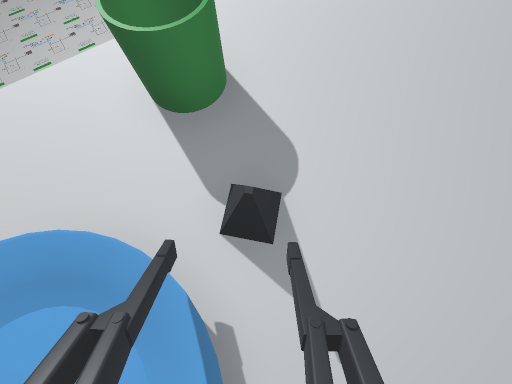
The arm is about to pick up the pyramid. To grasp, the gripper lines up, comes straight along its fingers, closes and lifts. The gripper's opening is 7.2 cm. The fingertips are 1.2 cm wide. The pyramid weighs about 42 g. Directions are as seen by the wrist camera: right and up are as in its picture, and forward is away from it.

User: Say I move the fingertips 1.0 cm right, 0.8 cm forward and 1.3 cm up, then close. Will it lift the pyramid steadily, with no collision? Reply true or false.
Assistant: false
